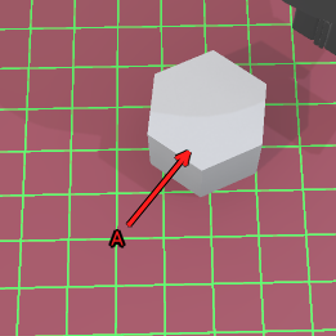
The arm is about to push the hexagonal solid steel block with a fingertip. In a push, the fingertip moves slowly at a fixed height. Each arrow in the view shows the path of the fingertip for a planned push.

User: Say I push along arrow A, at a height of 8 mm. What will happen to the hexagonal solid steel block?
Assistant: It slides along with almost no turn.
